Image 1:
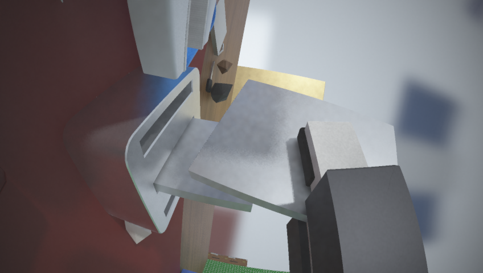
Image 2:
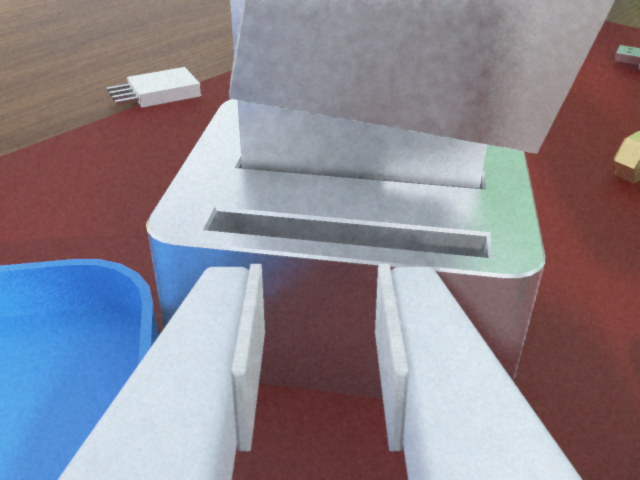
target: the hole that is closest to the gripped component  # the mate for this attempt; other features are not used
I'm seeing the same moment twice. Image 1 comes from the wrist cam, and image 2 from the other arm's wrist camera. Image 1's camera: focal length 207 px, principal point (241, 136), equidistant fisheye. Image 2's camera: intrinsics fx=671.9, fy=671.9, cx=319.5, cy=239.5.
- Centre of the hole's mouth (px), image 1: (171, 110)
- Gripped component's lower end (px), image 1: (223, 120)
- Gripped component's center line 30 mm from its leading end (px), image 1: (287, 141)
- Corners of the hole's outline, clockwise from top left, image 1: (192, 80), (192, 91), (144, 156), (140, 141)
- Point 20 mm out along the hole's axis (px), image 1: (208, 116)
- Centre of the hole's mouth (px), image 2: (346, 231)
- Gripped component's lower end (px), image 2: (387, 119)
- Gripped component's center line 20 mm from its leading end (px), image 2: (422, 16)
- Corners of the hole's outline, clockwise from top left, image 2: (216, 208), (487, 233), (489, 256), (206, 228)
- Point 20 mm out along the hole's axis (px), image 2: (349, 150)
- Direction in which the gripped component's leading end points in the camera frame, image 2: [-0.23, 0.77, 0.60]
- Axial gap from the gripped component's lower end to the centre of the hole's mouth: 29.6 mm
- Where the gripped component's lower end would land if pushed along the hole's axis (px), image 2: (378, 245)
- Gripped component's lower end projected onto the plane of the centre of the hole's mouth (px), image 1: (164, 111)
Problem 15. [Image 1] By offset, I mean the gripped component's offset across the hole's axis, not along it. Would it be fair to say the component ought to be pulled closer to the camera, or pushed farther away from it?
pushed
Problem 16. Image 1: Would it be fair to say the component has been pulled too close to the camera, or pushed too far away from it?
pulled
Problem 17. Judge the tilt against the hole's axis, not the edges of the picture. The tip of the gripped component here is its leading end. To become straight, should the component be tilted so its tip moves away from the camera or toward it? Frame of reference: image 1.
It should be tilted so its tip moves toward the camera.
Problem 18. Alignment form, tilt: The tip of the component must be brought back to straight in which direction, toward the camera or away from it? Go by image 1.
The tip must be brought back 11° toward the camera.
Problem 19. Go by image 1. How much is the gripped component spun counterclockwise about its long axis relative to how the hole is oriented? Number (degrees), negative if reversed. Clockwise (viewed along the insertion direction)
13
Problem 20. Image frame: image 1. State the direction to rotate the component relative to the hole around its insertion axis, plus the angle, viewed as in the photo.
clockwise, 13°
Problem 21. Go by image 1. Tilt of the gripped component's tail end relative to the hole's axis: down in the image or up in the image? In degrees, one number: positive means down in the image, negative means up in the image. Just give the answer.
8
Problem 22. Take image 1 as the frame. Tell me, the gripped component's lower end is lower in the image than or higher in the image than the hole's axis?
Lower
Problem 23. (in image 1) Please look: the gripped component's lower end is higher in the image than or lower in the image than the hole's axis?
Lower
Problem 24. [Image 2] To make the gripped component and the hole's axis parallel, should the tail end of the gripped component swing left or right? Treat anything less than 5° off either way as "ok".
Left
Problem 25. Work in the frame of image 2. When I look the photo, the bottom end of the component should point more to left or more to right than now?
right
